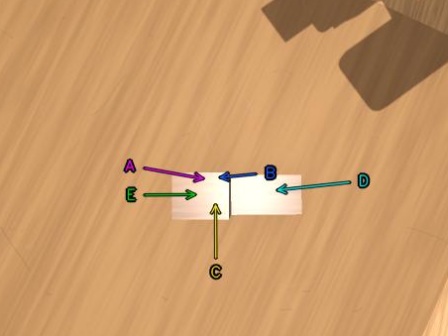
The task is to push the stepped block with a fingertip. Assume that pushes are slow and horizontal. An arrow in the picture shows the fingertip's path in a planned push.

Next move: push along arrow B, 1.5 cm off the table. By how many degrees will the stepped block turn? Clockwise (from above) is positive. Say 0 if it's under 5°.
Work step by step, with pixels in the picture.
The push goes from (256, 174) to (220, 177).
In the picture, it goes mostly left.
The center of mass is at (219, 195).
The push's line passes above the center of mass.
Pushing left, above the center of mass, turns it counterclockwise.
Answer: -25
